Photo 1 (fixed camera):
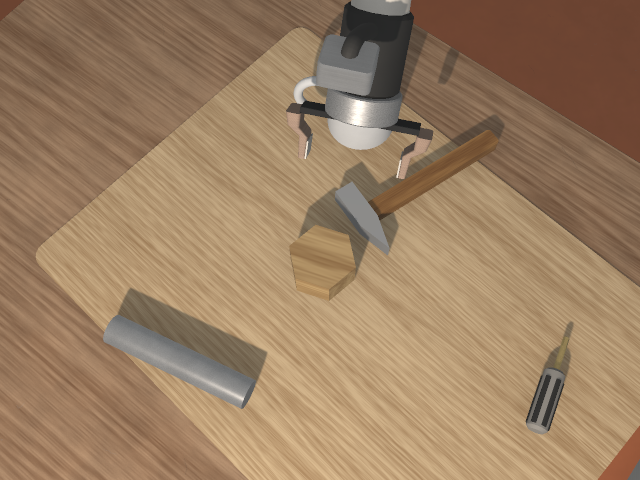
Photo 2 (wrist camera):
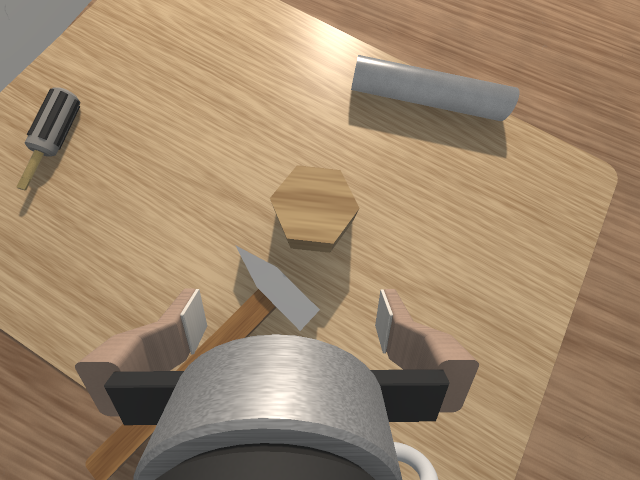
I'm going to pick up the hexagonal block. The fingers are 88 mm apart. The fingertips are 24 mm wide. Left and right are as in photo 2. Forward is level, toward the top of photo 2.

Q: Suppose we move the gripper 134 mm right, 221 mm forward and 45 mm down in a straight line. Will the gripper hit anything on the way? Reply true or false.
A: false
